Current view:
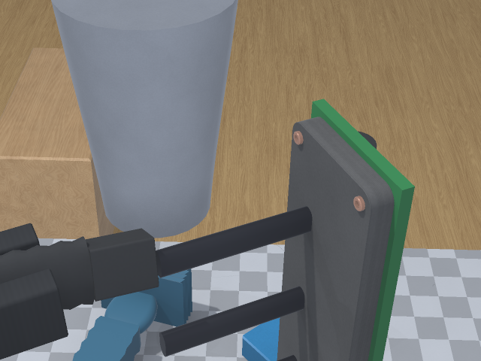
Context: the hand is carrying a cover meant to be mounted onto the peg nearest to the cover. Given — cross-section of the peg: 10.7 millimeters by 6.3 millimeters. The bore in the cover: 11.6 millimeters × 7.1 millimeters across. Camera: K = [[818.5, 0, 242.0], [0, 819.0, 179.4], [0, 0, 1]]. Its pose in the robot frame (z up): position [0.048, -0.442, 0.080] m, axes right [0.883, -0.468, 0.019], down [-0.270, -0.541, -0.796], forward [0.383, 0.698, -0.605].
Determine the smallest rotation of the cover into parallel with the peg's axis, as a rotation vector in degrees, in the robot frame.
[0, -5, 0]
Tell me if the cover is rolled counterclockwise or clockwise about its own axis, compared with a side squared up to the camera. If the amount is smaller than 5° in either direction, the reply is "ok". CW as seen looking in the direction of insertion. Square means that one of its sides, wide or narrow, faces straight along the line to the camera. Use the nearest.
clockwise
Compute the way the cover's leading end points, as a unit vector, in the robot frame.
[0.99, -0.05, -0.09]
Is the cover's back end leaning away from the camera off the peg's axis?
no
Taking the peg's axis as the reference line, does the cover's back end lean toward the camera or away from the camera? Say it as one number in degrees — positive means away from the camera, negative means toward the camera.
-3.4
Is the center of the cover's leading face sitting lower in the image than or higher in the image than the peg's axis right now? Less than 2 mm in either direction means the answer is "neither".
higher
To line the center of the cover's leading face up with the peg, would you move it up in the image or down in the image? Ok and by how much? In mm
down, 3 mm
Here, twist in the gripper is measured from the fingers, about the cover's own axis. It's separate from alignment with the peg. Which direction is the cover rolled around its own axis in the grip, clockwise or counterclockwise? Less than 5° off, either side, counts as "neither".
counterclockwise
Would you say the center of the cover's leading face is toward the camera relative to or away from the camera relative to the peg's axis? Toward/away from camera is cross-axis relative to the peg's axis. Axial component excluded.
toward
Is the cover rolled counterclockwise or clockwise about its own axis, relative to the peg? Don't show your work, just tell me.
counterclockwise
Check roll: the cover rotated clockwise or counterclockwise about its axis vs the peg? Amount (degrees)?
counterclockwise, 23.1°
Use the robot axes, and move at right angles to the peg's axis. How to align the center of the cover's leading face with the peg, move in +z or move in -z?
-z
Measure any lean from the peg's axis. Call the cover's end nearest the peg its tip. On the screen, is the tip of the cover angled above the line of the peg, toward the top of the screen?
No
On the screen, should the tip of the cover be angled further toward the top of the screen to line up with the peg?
Yes
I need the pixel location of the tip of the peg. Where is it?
[157, 264]
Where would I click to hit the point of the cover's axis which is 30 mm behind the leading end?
[61, 276]
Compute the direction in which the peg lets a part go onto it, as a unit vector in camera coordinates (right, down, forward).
[0.90, -0.25, 0.35]
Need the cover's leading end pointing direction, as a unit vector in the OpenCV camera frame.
[0.90, -0.17, 0.40]
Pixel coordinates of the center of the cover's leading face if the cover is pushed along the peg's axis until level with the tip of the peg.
[157, 255]
